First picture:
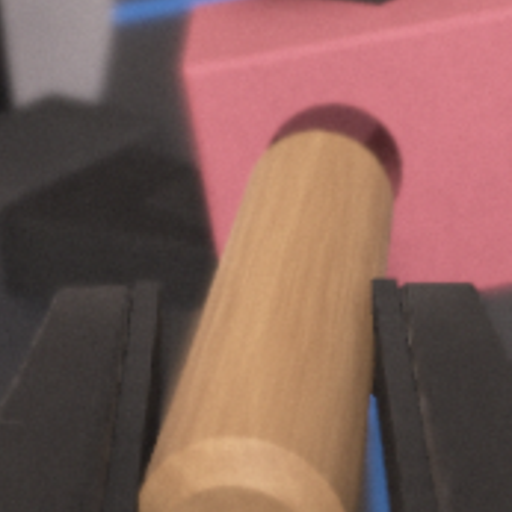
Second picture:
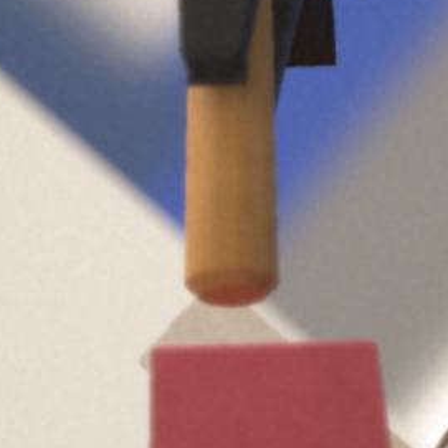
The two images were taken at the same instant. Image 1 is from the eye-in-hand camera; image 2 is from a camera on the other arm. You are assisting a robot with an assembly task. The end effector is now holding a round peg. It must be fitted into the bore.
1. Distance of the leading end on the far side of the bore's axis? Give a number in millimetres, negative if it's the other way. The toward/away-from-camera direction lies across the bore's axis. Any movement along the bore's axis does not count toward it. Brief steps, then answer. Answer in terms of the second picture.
The second picture: leading end at (231, 297), bore at (250, 378)
The first picture: leading end at (321, 194), bore at (333, 172)
Let g be the gap along the axis, d the offset away from the second picture's camera, and s the offset to the right in the second picture
s ≈ -1.3 mm
In the second picture it looks 7.2 mm out along the axis: 0.94 g - 0.35 d = 7.2
In the first picture it looks -0.8 mm across the axis (right is positive): 1.0 d - 0.01 s = -0.8
Solving: g = 7.4 mm, d = -0.8 mm
Answer: -0.8

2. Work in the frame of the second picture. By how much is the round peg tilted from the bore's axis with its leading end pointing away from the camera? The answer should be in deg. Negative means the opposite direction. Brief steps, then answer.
Leading end at (231, 297)
20 mm back along its center line: (231, 102)
If it were straight, that would be at (224, 117)
The difference has a component of 16.5 px closer to the camera
At about 6.06 px/mm, that's 16.5 / 6.06 = 2.7 mm
Its back end leans asin(2.7 / 20) = 8° that way, so its leading end points farther from the camera
Answer: +8
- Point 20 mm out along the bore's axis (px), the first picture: (351, 303)
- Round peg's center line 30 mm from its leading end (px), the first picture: (252, 491)
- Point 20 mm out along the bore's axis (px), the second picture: (240, 182)
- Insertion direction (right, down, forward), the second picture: [0.06, 0.82, -0.57]
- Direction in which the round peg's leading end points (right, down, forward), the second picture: [0.02, 0.89, -0.45]
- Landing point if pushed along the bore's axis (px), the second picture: (235, 375)
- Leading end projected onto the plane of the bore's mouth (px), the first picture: (317, 154)

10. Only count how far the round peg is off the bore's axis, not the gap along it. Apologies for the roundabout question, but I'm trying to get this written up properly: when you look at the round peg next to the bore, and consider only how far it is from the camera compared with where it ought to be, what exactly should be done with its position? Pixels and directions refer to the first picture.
Move it farther from the camera
